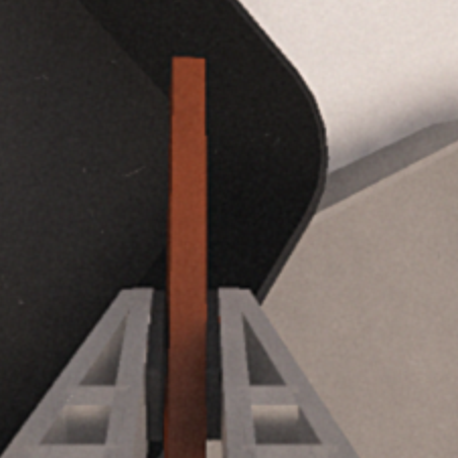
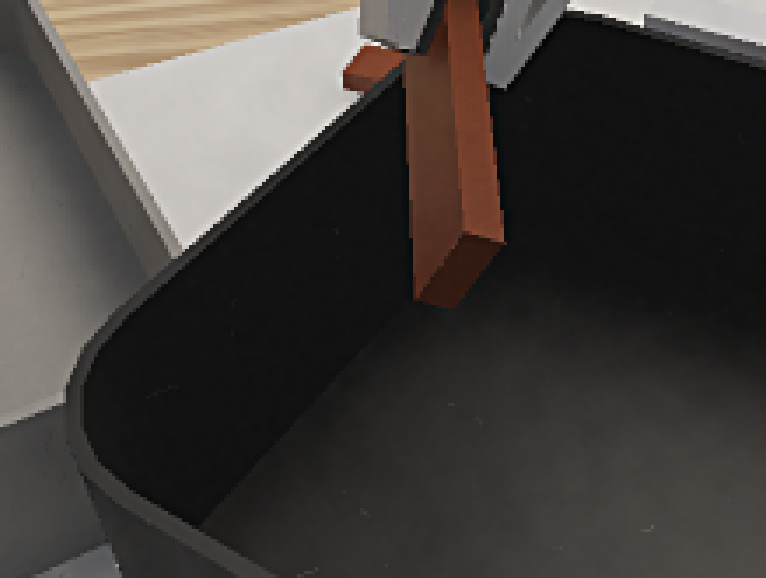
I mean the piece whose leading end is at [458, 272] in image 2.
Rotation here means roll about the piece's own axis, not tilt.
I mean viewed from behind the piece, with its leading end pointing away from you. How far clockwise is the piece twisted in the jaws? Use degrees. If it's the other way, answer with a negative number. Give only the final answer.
5
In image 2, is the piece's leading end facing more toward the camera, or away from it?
Toward
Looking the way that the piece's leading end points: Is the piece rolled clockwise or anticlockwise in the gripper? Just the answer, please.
Clockwise
